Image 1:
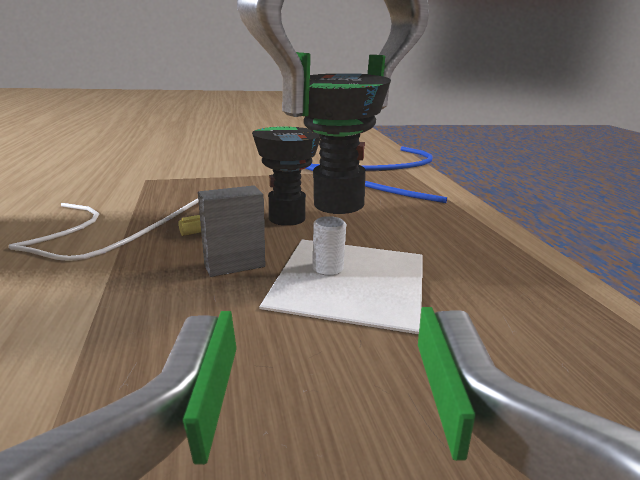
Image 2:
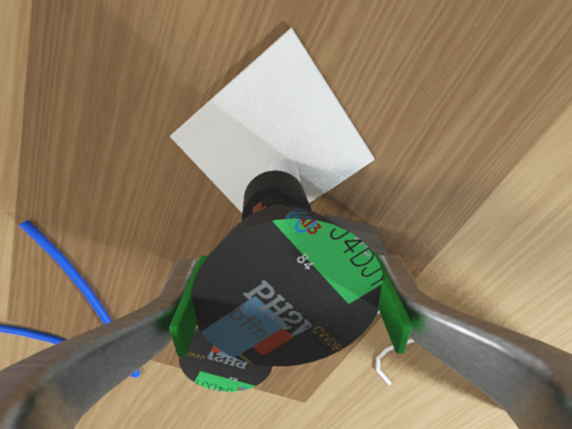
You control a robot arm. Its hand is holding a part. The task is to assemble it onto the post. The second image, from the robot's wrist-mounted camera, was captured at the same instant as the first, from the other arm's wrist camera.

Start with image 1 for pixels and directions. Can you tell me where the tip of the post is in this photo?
(330, 221)

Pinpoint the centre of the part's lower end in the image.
(339, 203)

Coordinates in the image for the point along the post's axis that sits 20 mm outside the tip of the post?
(331, 191)

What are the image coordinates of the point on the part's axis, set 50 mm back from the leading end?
(339, 122)

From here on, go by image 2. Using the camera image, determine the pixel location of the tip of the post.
(283, 194)

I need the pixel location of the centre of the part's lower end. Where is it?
(274, 199)

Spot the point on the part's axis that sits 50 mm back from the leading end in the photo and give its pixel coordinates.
(282, 257)

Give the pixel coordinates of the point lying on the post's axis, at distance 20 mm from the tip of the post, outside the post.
(284, 211)

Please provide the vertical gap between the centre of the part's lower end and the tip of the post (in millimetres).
11.6 mm

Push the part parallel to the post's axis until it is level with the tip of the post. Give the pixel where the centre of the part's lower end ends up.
(274, 190)

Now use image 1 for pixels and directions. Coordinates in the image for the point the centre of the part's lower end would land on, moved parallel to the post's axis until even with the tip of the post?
(338, 221)

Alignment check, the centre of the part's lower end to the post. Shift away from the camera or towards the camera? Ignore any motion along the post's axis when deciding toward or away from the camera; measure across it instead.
towards

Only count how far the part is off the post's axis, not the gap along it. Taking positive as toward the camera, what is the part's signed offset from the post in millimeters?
-1.6 mm

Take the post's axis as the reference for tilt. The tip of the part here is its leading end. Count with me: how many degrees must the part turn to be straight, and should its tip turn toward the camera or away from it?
3 degrees, toward the camera.

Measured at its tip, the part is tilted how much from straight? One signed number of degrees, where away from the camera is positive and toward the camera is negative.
+3°

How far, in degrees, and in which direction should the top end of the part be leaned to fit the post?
3° to the right

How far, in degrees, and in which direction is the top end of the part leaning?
3° to the left

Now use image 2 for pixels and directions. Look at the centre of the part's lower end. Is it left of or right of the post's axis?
left

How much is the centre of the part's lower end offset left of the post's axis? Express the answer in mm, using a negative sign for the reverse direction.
4.8
